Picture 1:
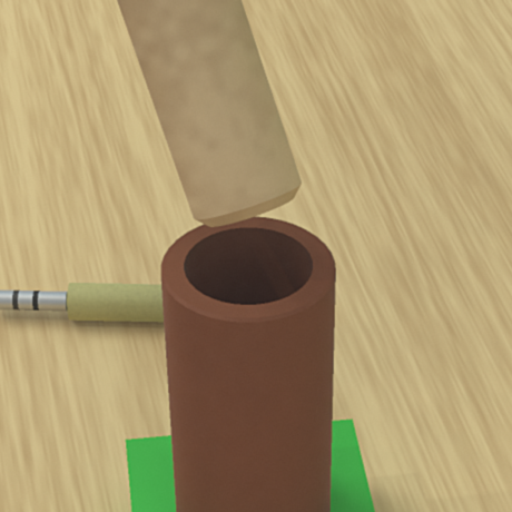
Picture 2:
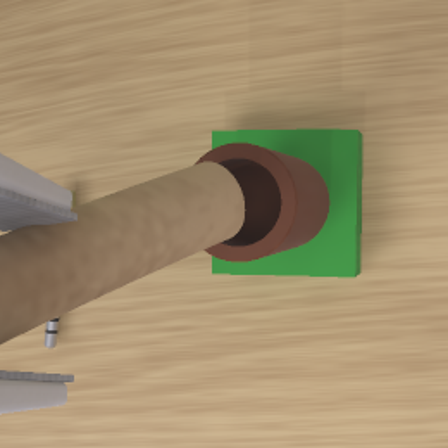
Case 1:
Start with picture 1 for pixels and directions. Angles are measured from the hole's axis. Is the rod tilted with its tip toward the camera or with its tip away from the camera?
It's tilted 27° with its tip toward the camera.
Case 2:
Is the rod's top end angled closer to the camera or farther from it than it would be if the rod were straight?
It's angled farther from the camera.
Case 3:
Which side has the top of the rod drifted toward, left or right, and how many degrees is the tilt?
Left, 18°
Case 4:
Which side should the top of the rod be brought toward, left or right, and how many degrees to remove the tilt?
Right, 18°
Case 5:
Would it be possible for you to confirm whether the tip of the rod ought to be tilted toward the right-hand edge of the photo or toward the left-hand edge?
It ought to be tilted toward the left-hand edge.
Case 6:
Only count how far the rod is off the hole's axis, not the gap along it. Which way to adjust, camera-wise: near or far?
Near.
